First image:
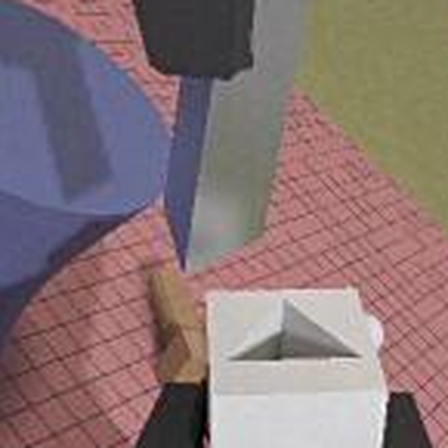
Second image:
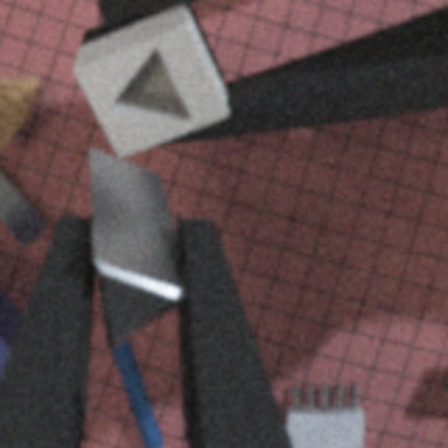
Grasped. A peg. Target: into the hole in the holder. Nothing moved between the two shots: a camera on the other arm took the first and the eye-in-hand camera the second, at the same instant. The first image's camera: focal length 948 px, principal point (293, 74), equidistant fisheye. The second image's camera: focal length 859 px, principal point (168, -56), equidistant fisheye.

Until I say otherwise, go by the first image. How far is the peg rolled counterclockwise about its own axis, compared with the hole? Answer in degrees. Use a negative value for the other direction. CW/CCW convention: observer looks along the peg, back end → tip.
42

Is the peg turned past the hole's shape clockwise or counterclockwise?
counterclockwise

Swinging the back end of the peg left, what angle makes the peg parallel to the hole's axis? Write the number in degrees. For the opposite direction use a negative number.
8

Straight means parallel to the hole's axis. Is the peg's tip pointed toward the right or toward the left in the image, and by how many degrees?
Toward the left, 8°

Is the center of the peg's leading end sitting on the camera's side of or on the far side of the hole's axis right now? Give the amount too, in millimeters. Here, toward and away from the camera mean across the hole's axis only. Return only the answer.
12 mm to the far side

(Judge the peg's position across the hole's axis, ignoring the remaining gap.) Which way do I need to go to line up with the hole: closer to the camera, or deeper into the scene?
Closer to the camera.

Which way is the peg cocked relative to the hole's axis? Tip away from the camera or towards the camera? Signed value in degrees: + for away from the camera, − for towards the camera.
9

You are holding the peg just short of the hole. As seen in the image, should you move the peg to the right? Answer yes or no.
Yes

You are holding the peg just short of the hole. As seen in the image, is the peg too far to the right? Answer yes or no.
No
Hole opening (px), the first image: (290, 337)
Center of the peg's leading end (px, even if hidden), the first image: (202, 245)
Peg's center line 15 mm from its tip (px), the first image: (216, 158)
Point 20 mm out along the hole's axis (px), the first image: (296, 205)
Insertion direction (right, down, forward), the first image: [-0.04, 0.95, 0.31]
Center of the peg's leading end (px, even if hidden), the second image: (116, 178)
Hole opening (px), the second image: (151, 93)
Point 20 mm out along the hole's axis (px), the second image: (148, 137)
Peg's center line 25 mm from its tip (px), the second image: (121, 224)
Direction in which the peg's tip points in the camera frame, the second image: [-0.10, -0.06, 0.99]
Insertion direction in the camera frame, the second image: [0.01, -0.24, 0.97]
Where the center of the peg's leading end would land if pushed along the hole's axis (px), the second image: (118, 161)
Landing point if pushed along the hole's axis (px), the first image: (202, 289)

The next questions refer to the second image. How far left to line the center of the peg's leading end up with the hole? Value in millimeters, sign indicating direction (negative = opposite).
-5

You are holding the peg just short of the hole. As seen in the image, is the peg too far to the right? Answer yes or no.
No
